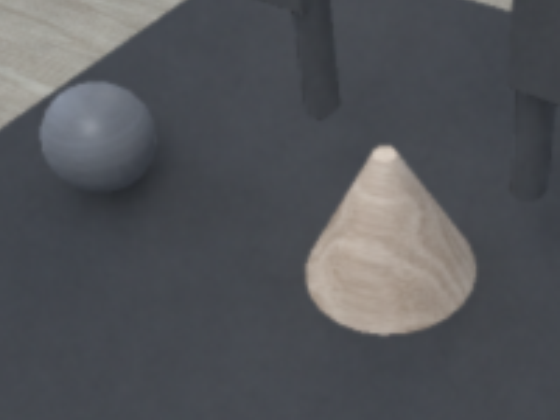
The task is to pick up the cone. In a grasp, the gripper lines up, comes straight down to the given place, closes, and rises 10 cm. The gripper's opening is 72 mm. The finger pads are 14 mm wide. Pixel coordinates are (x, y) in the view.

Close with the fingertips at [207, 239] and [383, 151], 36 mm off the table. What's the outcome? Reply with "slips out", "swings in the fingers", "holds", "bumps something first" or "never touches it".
never touches it
